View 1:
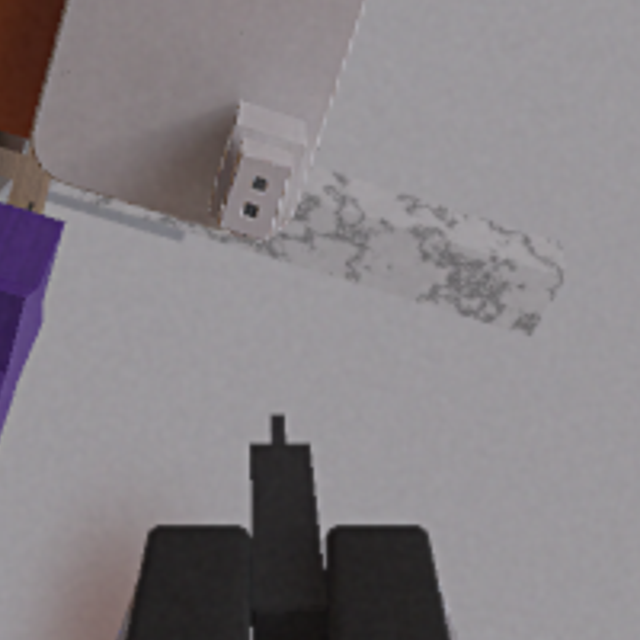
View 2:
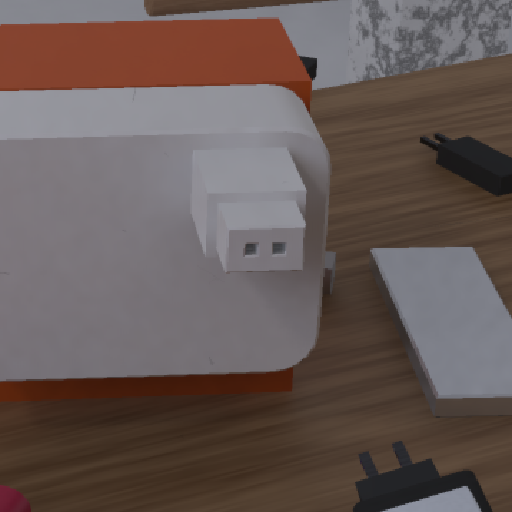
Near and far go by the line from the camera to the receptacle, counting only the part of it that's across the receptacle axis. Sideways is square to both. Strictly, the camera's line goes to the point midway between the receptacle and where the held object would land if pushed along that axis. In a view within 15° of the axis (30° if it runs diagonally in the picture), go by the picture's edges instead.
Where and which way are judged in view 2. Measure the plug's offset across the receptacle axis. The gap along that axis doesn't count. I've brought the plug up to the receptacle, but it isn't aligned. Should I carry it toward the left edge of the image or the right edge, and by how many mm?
The left edge, 5.1 mm
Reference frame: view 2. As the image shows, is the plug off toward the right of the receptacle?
Yes
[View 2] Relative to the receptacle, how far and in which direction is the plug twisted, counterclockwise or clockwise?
It's twisted 17.9° counterclockwise.
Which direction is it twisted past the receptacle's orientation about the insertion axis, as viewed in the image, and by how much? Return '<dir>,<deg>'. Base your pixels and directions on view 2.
counterclockwise,17.9
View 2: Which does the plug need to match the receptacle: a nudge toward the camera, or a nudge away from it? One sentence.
It needs a nudge away from the camera.
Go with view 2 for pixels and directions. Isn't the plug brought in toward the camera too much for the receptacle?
Yes
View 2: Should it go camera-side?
No.
